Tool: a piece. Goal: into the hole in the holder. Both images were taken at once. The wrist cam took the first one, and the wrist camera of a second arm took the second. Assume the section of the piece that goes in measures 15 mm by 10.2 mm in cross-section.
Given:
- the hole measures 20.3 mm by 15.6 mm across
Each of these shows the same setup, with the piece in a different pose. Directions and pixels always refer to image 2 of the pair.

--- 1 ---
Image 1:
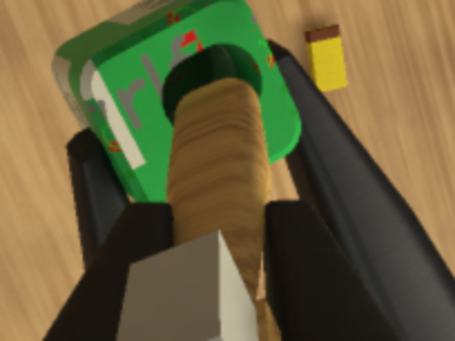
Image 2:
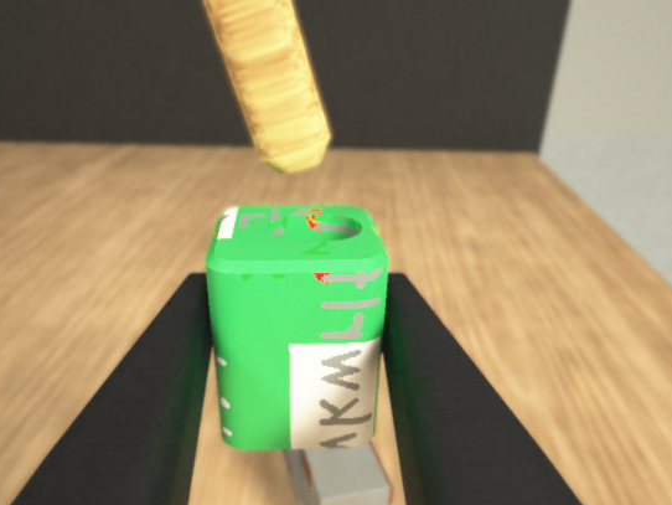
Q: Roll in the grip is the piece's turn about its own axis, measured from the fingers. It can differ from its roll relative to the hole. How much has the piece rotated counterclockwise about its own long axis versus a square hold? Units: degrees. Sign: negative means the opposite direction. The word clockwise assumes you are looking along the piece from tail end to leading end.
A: +22.3
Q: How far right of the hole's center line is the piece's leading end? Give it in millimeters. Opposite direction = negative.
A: -3
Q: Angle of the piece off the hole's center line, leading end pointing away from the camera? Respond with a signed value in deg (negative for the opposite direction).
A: +1.6
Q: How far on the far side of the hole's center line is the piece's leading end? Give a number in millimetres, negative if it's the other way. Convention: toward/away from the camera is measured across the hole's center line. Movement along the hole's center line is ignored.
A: 0

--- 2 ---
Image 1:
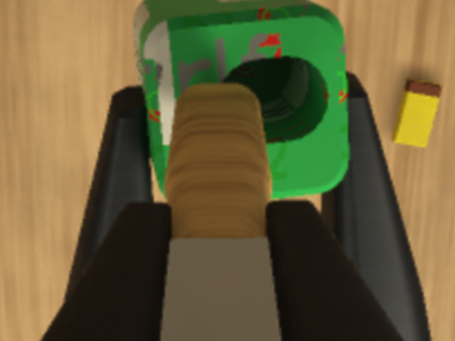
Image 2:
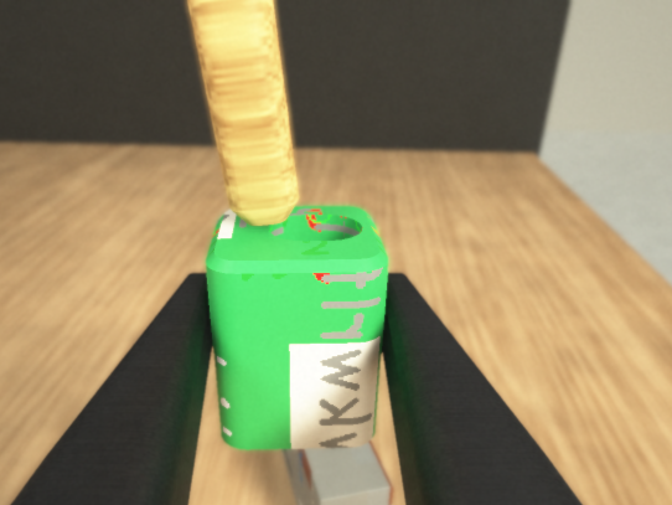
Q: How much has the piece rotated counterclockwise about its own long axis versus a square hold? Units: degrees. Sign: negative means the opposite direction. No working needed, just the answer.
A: 0.0
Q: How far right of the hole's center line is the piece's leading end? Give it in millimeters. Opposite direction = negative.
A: -10
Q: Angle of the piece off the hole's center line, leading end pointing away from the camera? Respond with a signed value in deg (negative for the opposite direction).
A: +3.0
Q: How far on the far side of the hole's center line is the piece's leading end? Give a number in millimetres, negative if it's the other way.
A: 0
